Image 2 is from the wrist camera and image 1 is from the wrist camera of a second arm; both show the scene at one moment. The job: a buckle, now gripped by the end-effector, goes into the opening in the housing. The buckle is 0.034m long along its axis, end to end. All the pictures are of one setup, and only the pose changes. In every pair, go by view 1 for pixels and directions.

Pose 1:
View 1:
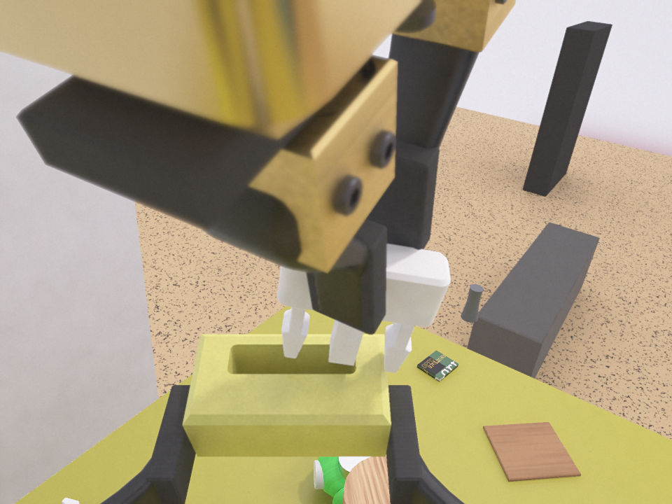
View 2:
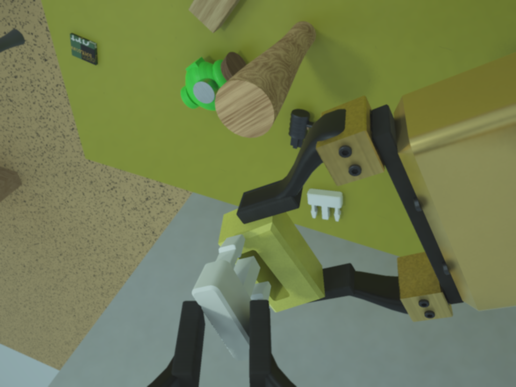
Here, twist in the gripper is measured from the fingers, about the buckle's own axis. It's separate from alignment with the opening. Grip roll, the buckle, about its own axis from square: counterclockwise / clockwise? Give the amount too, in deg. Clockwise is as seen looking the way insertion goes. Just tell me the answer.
25° counterclockwise
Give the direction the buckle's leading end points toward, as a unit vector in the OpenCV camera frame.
[-0.16, 0.73, 0.66]

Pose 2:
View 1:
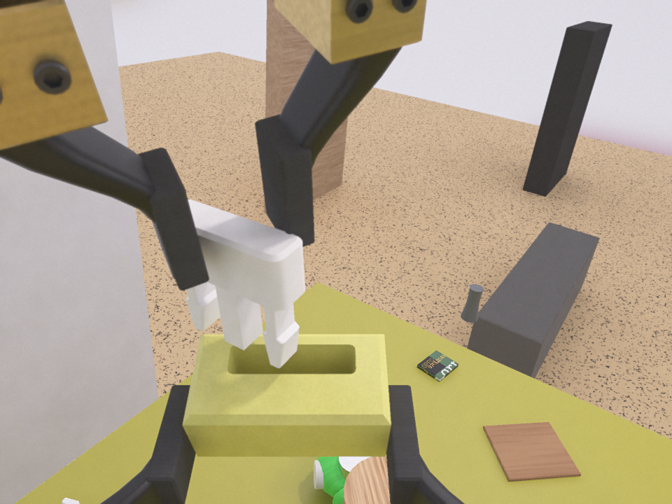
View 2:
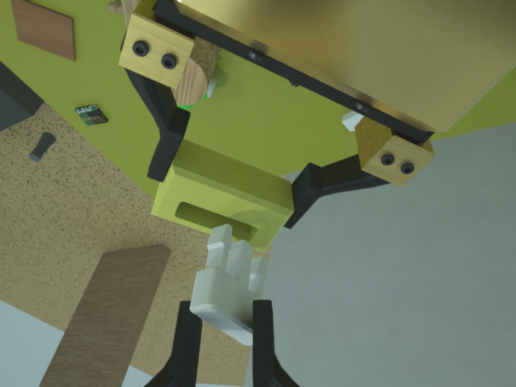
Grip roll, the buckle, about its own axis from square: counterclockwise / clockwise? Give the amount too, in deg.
31° counterclockwise
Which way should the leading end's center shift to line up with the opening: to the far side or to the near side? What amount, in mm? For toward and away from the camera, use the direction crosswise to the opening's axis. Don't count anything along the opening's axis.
7.0 mm to the near side
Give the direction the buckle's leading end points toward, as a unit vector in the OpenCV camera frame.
[0.02, 0.83, 0.56]

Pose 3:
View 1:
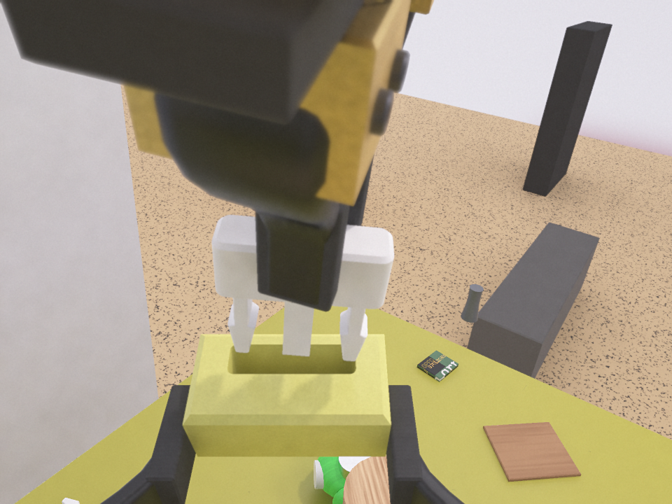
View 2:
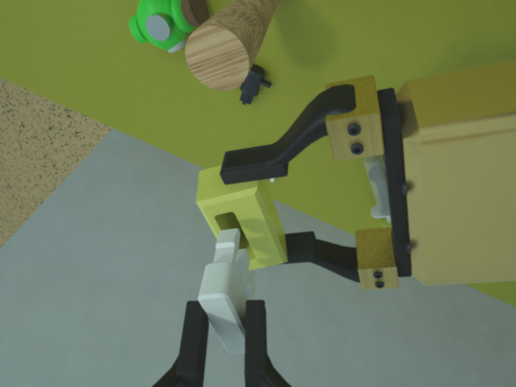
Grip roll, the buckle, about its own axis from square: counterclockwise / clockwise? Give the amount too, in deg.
14° counterclockwise
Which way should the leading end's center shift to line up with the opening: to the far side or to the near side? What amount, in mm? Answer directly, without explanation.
2.2 mm to the far side
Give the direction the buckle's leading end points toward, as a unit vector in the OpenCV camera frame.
[-0.09, 0.74, 0.66]

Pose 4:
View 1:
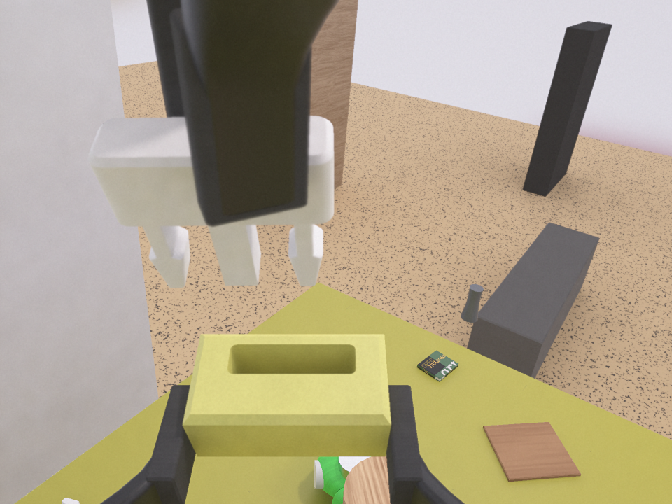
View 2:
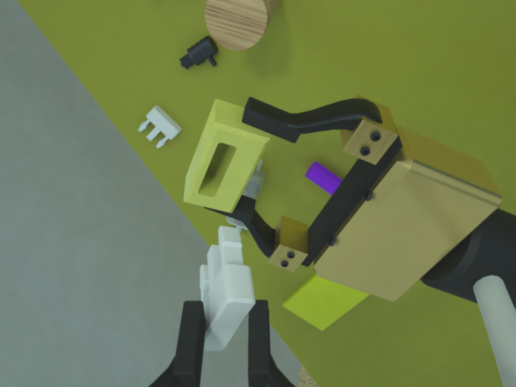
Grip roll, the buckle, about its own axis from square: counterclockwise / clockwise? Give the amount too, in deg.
22° clockwise
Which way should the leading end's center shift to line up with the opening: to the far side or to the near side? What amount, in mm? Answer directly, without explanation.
2.4 mm to the far side
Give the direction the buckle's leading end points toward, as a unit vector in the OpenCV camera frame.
[0.00, 0.61, 0.79]
